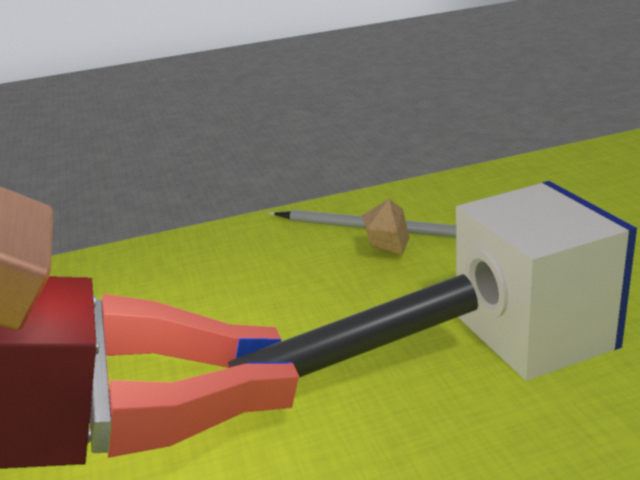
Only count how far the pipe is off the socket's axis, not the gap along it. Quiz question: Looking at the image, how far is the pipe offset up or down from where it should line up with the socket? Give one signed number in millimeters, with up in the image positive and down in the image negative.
-1.5 mm
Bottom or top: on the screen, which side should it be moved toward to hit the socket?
top
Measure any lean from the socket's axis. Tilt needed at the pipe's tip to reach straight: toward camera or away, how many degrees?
Away, 8°
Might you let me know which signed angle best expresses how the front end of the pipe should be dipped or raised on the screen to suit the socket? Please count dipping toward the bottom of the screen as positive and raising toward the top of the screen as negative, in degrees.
+3°
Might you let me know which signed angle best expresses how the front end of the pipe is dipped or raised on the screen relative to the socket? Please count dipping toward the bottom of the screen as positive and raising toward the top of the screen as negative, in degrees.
-3°
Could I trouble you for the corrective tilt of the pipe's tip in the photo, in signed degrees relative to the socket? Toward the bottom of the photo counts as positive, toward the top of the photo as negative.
+3°
